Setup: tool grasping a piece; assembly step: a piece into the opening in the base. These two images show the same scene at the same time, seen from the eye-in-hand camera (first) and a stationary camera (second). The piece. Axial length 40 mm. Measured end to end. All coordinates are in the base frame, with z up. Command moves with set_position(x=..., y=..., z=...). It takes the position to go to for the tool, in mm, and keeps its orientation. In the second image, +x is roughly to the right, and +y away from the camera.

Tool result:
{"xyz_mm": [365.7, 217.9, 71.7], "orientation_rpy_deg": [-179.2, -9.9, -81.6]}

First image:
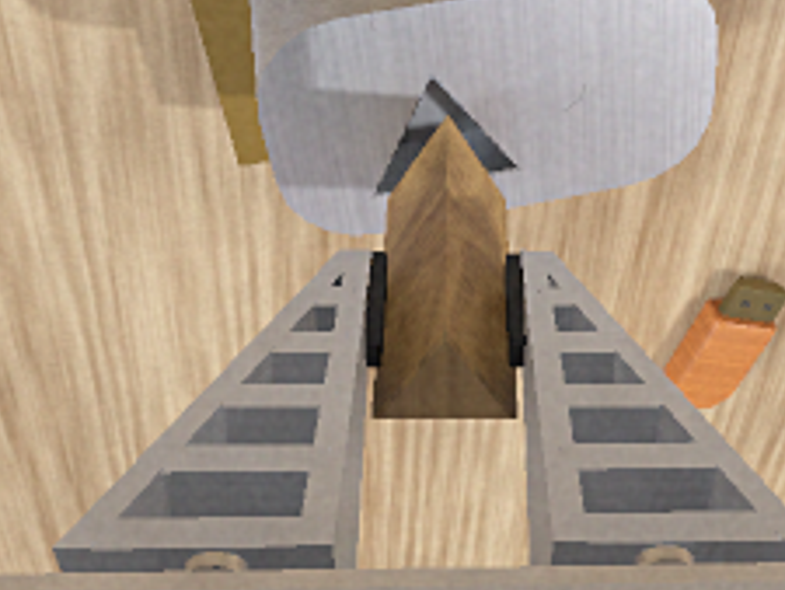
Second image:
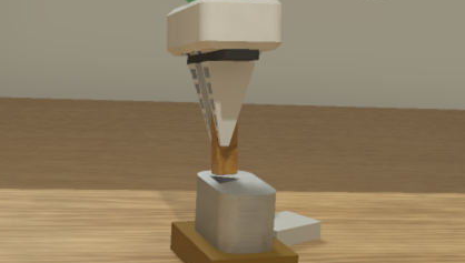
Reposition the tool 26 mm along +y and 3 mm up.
set_position(x=365.7, y=243.9, z=74.7)

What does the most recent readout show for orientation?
[-179.2, -9.9, -81.6]
